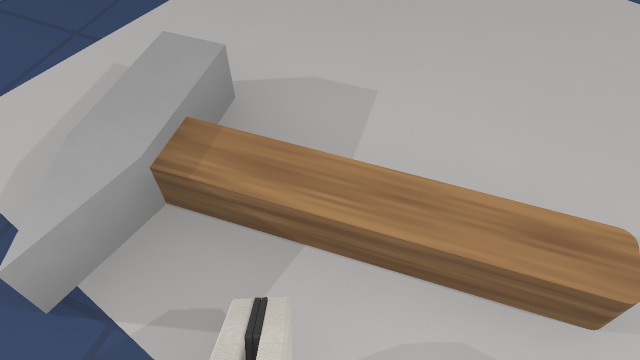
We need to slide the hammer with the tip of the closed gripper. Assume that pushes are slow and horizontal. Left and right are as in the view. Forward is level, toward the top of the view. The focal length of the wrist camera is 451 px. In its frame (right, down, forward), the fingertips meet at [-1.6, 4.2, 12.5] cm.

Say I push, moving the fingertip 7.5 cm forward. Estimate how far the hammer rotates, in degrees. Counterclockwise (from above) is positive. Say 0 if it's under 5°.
38
